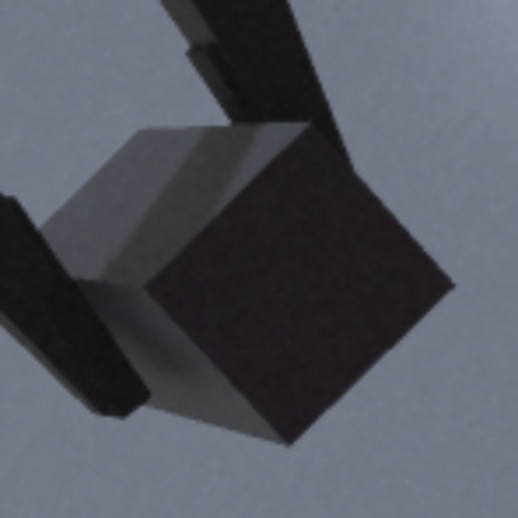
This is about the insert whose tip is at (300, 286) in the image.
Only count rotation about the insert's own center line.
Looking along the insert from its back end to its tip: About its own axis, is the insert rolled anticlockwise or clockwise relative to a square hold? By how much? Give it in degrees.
7.8° clockwise
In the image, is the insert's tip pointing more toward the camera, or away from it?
Toward
